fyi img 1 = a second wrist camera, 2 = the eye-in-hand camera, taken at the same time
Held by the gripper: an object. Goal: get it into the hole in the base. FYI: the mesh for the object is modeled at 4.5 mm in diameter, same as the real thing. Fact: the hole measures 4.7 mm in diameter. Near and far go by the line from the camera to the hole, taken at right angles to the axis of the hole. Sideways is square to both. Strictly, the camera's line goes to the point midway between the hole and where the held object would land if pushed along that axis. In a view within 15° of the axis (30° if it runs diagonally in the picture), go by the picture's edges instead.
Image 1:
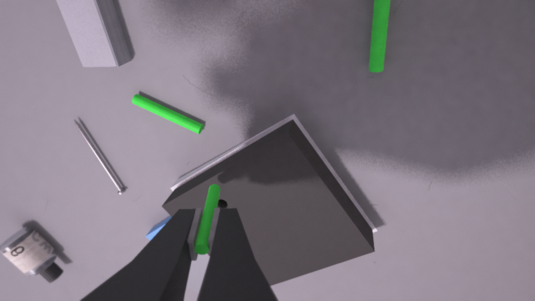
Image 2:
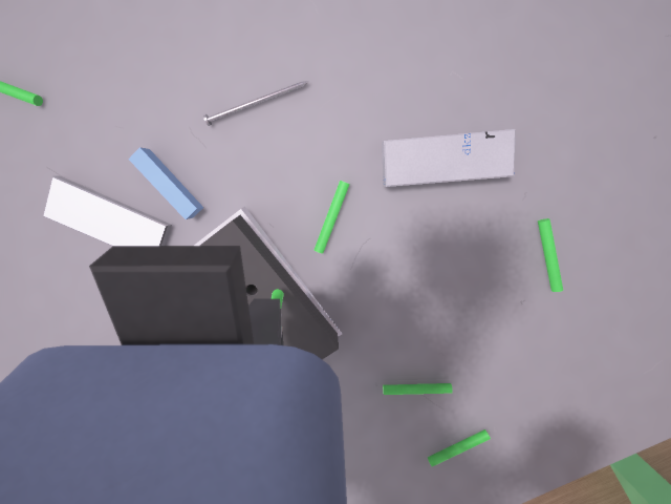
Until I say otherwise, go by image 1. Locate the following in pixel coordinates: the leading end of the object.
(214, 188)

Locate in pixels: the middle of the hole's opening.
(221, 204)

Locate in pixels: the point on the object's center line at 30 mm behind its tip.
(202, 244)

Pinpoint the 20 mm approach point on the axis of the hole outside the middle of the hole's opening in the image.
(204, 237)

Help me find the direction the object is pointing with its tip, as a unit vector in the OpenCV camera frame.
[-0.01, -0.49, 0.87]

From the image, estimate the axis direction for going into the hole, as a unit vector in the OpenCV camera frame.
[0.20, -0.48, 0.85]

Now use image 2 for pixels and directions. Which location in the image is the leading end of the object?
(277, 294)

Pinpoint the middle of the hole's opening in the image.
(251, 290)

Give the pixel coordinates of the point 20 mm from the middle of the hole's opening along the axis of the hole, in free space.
(239, 312)

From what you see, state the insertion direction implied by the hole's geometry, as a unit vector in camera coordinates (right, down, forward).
[-0.01, -0.28, 0.96]

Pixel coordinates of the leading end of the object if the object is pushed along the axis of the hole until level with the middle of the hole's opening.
(279, 289)

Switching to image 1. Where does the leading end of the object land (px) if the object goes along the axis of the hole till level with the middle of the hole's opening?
(218, 182)

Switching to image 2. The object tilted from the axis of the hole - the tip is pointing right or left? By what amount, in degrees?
Hard to tell from this view: somewhere between 20 deg left and 12 deg right. A closer look or another angle would help.

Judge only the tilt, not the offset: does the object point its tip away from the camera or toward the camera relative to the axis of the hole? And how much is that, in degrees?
Unclear from this view: somewhere between 21 deg toward and 11 deg away. A closer look or another angle would help.

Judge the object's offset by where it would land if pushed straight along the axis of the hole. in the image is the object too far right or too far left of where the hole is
too far right

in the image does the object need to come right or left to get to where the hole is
left

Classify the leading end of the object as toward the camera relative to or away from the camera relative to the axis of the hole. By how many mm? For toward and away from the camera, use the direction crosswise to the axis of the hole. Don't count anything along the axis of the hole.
Toward, 5.2 mm

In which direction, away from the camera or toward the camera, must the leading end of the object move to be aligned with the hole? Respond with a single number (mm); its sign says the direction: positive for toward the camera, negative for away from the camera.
-5.2

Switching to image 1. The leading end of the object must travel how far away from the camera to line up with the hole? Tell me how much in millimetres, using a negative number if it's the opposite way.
10.1
